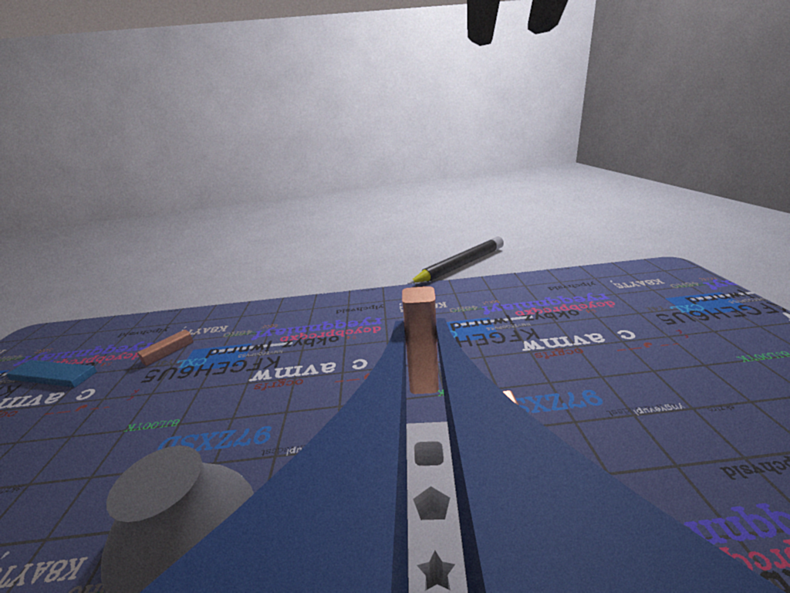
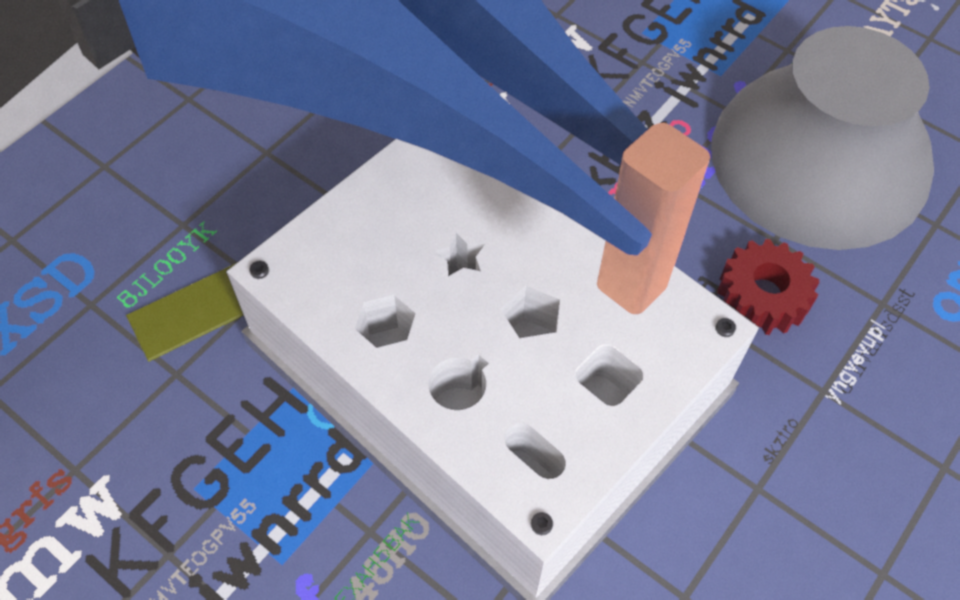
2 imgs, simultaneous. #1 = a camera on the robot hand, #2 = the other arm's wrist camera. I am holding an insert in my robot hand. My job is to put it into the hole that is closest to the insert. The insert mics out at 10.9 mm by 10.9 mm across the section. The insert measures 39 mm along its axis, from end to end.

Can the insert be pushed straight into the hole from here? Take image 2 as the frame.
Yes. It's lined up and straight, so slide it straight in.
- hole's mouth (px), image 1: (428, 453)
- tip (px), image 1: (423, 383)
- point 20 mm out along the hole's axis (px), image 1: (426, 418)
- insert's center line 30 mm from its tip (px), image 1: (419, 316)
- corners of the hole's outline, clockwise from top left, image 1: (413, 442), (441, 441), (444, 464), (414, 466)
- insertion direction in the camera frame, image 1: [0.09, 0.88, 0.46]
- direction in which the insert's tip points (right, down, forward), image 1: [0.08, 0.88, 0.46]
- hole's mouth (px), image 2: (609, 374)
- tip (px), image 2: (632, 283)
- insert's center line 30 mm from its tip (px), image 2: (657, 189)
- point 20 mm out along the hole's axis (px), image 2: (621, 332)
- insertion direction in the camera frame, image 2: [-0.01, 0.51, 0.86]
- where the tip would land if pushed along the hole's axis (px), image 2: (608, 373)
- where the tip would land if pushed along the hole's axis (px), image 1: (428, 454)
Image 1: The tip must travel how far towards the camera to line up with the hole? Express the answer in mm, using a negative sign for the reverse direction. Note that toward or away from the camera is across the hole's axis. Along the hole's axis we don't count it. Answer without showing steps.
0
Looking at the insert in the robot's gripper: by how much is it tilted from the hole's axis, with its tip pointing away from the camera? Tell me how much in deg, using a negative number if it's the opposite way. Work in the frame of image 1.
0
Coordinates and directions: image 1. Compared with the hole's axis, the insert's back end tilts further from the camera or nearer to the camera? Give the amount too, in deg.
0 deg
